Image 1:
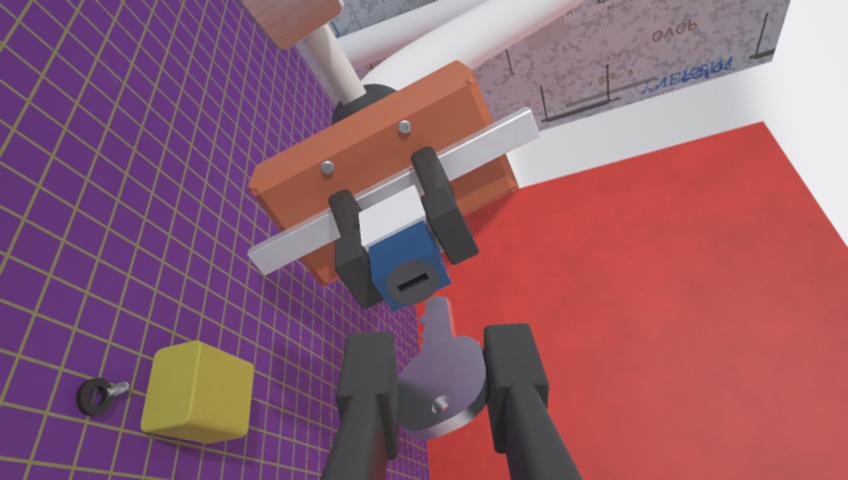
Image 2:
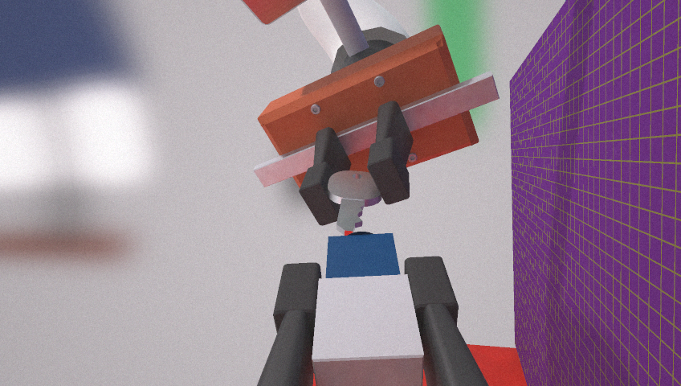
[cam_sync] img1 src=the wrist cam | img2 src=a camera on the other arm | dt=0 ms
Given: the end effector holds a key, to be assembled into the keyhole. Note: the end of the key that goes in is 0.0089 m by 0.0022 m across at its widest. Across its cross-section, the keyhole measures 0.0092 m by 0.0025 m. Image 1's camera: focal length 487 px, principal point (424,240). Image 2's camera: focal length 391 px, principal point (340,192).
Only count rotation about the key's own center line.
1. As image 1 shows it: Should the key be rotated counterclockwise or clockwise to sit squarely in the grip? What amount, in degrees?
Clockwise, 28°
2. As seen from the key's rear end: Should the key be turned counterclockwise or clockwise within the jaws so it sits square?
Clockwise
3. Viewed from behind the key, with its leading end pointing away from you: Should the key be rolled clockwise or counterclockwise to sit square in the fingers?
Clockwise
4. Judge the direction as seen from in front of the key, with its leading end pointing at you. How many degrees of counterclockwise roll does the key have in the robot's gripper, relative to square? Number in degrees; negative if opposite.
-28
